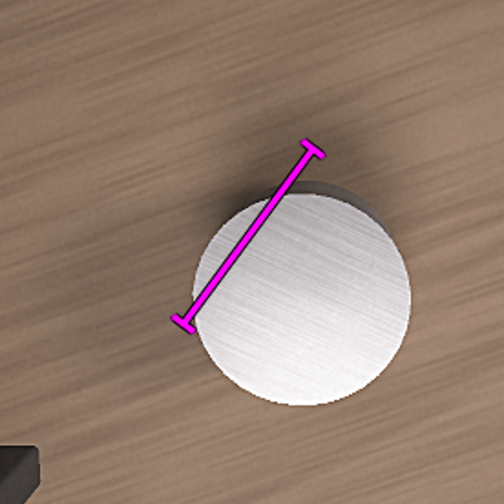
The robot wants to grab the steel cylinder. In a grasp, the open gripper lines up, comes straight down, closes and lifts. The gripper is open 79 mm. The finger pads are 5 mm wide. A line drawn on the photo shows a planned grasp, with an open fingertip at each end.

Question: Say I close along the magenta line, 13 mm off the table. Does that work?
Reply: No.
